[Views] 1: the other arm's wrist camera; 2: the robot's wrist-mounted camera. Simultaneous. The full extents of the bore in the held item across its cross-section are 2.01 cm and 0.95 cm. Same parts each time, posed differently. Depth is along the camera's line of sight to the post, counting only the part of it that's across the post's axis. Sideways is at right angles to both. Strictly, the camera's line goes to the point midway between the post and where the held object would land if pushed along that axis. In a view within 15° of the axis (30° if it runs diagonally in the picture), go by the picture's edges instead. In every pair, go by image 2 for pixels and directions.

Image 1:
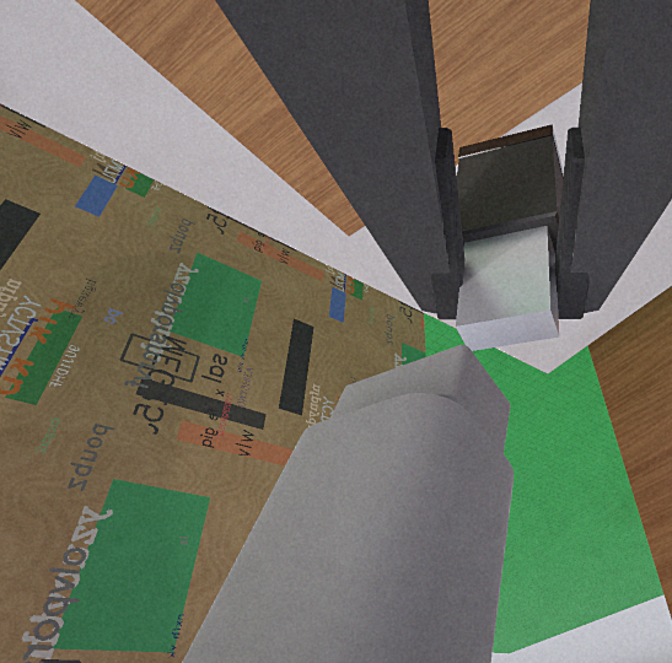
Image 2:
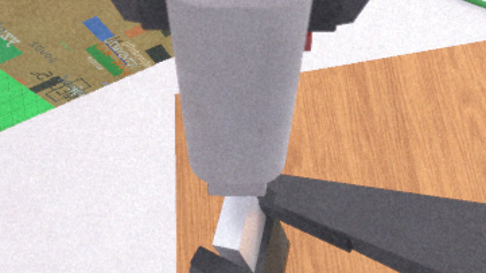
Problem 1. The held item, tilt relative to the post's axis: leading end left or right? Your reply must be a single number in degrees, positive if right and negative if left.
-10.7
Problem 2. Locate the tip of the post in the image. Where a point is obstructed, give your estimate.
[232, 216]

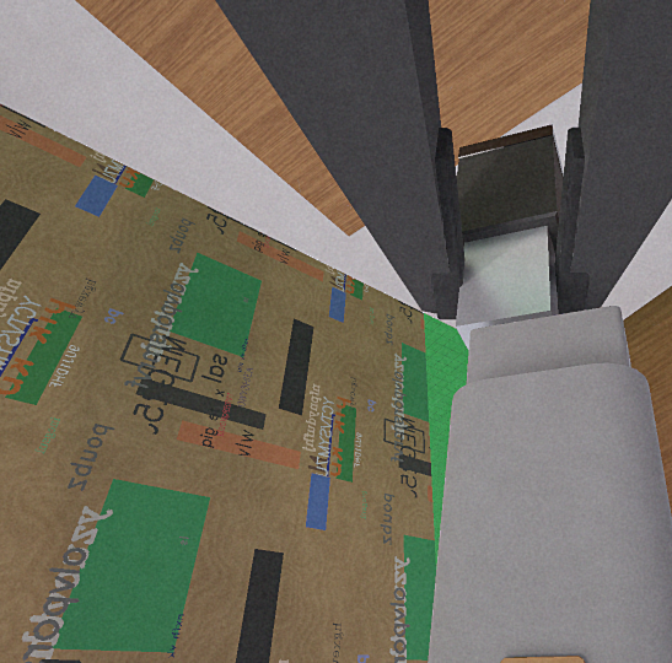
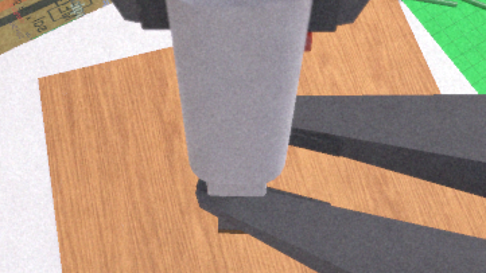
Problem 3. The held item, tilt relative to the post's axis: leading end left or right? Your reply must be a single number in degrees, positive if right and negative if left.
1.1
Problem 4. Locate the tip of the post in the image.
[240, 133]

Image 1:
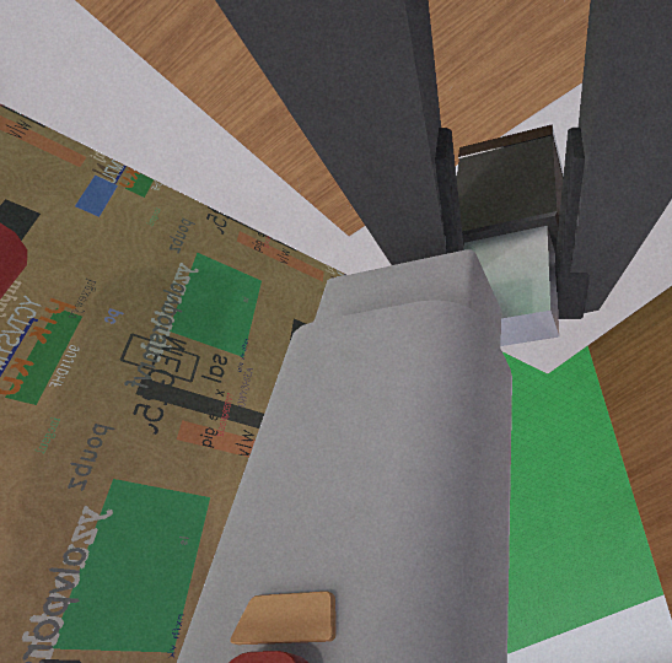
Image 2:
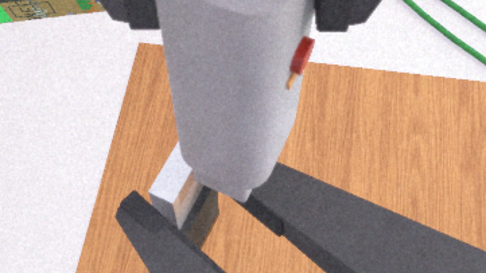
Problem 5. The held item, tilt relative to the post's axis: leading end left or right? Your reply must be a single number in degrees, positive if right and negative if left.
0.0
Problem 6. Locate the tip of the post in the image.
[176, 170]

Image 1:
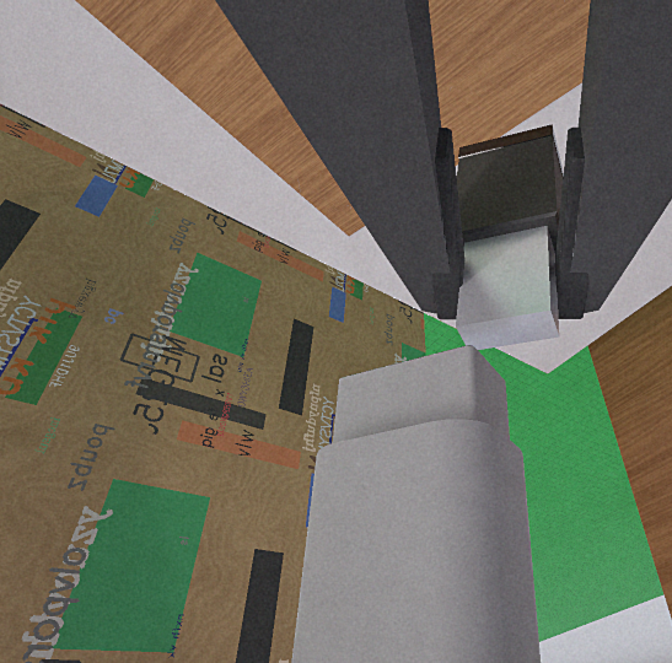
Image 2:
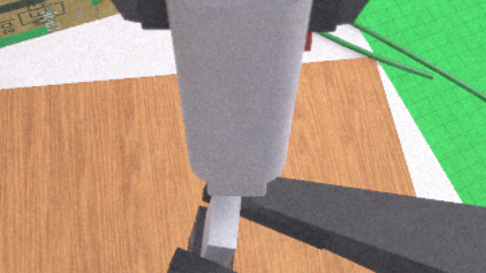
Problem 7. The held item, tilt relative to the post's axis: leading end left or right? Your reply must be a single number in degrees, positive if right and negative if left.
8.0
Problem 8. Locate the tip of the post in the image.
[225, 215]
